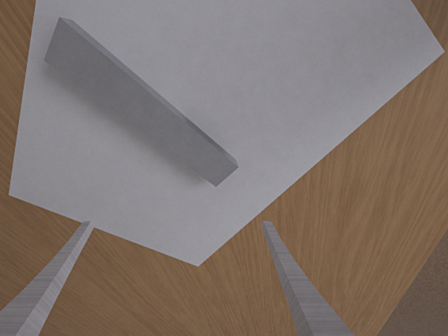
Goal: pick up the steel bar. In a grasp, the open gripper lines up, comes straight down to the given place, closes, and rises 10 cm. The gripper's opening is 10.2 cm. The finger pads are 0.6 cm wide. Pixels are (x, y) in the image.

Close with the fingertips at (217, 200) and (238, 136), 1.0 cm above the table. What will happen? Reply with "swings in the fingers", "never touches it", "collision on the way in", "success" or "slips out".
slips out
